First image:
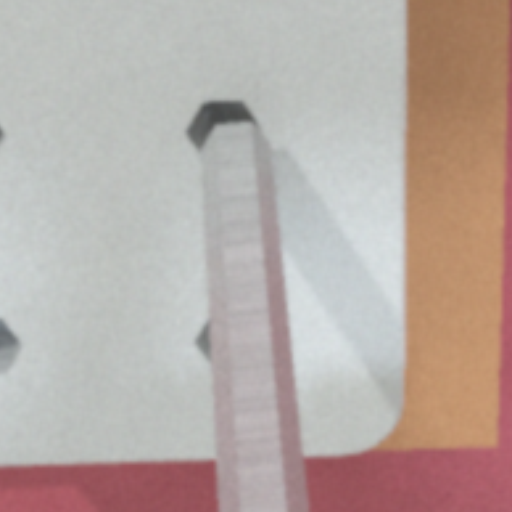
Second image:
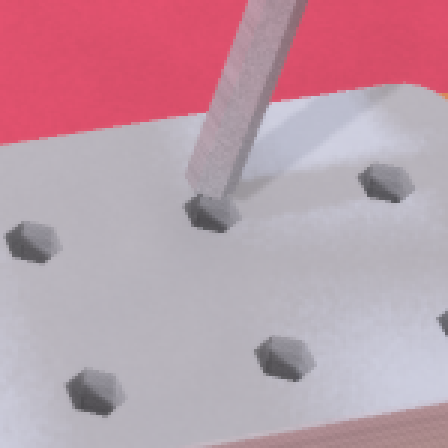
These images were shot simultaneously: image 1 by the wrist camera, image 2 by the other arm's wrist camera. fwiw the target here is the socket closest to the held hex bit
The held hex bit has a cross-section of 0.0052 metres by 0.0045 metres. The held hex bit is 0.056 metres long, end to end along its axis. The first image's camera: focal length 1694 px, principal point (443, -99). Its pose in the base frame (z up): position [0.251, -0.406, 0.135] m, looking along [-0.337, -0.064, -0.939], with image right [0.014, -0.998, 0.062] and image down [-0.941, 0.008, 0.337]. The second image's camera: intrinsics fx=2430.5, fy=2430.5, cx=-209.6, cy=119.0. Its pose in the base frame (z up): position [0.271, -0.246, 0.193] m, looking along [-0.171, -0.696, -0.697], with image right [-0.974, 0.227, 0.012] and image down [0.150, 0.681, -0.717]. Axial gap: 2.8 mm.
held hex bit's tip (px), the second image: (208, 186)
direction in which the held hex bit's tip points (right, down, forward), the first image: [-0.15, -0.52, 0.84]
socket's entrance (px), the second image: (212, 212)

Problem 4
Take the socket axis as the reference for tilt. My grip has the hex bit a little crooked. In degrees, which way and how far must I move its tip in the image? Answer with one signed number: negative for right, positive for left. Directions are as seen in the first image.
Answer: -7.0°

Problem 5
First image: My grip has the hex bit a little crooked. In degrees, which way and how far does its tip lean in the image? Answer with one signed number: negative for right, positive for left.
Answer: 7.0°

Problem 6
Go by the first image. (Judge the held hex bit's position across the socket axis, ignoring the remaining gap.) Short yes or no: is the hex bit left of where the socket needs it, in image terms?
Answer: No

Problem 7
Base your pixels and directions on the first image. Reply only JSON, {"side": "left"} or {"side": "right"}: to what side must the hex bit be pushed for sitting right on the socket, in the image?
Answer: {"side": "left"}

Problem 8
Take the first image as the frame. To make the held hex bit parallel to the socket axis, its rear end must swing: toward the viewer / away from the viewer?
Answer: toward
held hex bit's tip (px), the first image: (235, 144)
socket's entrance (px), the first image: (224, 131)
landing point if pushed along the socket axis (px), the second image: (205, 205)

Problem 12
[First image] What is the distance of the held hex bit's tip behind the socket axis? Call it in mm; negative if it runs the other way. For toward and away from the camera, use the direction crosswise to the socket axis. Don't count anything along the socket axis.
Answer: -1
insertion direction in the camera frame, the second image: [-0.01, 0.72, 0.70]
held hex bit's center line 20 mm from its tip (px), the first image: (250, 343)
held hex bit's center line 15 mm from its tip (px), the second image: (254, 63)
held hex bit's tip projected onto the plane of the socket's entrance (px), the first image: (237, 127)

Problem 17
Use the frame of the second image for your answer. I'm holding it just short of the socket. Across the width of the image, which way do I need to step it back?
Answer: To the right.

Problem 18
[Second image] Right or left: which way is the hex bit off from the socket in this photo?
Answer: It's off to the left.
